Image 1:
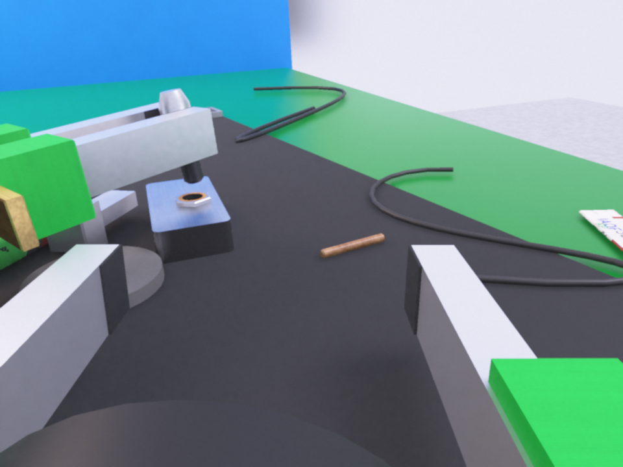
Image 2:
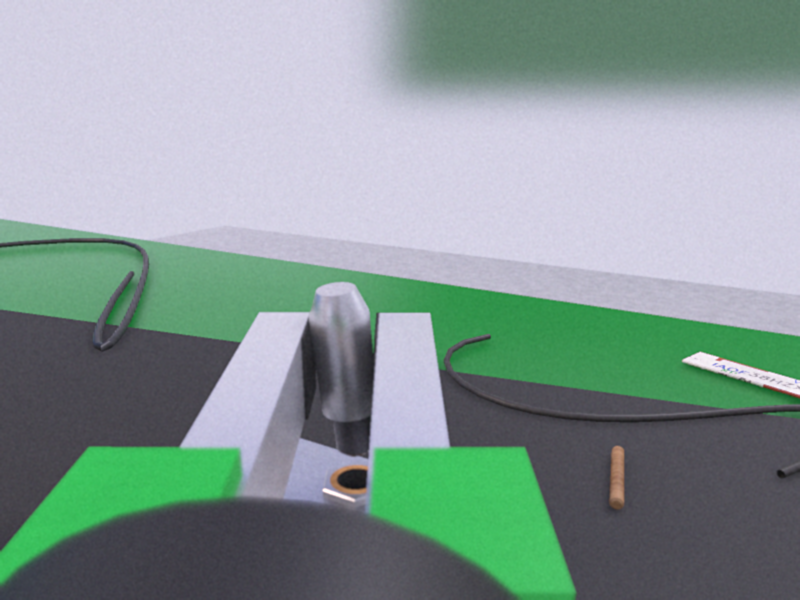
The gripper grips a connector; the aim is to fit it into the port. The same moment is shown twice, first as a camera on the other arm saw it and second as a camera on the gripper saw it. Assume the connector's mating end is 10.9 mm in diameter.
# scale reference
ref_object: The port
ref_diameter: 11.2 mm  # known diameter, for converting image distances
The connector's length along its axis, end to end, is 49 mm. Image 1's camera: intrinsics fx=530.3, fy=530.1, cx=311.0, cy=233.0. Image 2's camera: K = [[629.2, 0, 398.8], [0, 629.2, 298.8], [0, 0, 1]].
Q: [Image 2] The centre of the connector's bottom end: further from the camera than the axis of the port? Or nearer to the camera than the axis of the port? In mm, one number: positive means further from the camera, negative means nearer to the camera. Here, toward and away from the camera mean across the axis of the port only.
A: 2.9
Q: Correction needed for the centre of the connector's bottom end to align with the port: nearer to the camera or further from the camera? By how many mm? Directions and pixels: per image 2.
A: 2.9 mm nearer
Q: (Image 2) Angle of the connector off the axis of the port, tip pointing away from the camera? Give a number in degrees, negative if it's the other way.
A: 4
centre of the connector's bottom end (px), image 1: [194, 181]
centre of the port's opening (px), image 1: [192, 196]
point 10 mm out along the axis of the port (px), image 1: [190, 179]
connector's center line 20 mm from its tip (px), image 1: [185, 145]
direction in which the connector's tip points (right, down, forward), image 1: [0.17, 0.91, 0.38]
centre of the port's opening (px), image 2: [356, 479]
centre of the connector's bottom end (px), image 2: [356, 449]
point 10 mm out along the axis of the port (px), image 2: [356, 447]
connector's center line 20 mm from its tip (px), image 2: [348, 387]
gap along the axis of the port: 7.9 mm
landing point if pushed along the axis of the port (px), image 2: [356, 473]
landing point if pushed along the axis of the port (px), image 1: [196, 195]
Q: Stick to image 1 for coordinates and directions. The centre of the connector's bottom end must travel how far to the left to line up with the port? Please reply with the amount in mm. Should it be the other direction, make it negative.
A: 2.3
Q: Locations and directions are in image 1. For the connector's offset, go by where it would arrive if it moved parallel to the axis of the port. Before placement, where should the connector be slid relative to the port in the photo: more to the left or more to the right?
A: It should be slid more to the left.
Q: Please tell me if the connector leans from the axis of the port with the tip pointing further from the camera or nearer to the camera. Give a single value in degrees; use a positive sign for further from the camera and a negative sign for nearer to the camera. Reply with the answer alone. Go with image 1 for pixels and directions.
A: -2
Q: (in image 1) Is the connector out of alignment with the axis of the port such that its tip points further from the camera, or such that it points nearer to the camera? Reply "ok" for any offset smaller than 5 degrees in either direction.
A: ok
